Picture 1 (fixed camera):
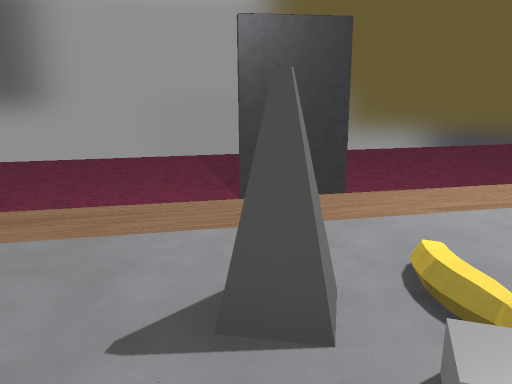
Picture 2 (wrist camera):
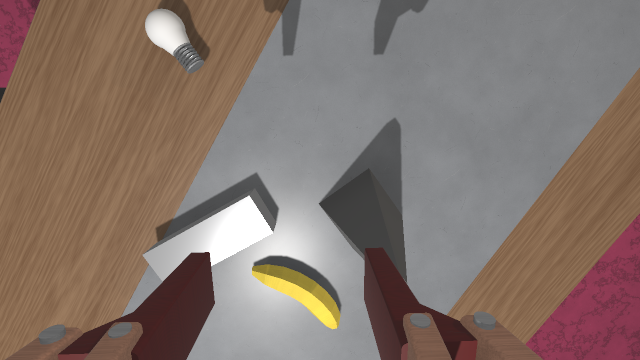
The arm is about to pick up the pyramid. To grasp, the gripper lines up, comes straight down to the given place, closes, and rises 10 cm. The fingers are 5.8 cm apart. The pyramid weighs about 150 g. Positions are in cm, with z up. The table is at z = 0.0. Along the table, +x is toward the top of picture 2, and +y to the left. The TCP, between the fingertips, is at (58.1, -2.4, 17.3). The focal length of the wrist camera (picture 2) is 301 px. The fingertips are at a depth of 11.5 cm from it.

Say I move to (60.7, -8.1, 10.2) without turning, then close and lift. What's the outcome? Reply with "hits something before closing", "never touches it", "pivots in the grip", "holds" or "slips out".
never touches it
